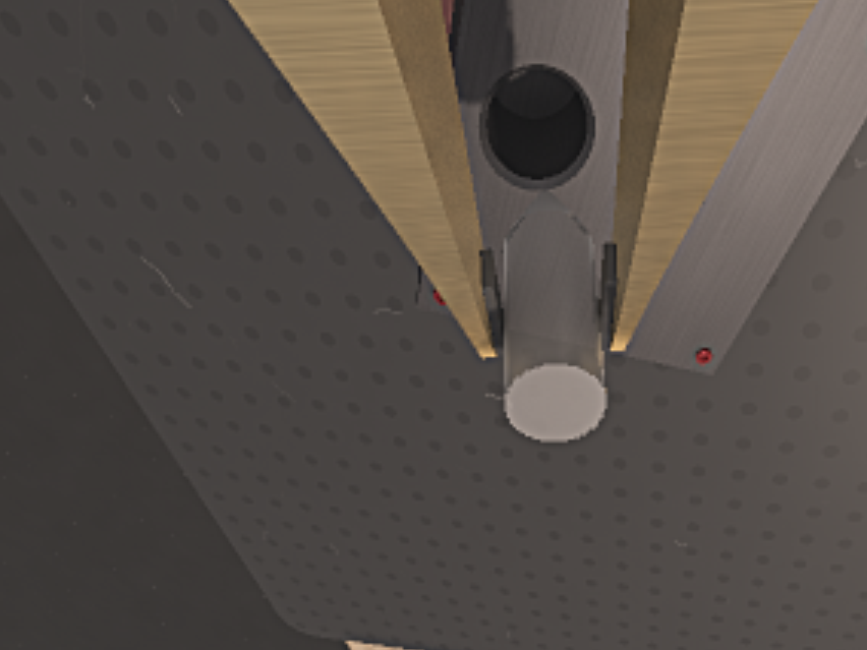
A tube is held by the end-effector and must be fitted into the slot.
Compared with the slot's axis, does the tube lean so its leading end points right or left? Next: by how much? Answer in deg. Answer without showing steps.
0°
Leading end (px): (546, 201)
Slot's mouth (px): (537, 131)
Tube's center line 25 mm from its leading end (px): (550, 294)
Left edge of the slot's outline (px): (486, 134)
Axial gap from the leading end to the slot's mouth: 20.8 mm
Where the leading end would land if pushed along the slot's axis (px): (542, 133)
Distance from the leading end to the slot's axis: 1.1 mm
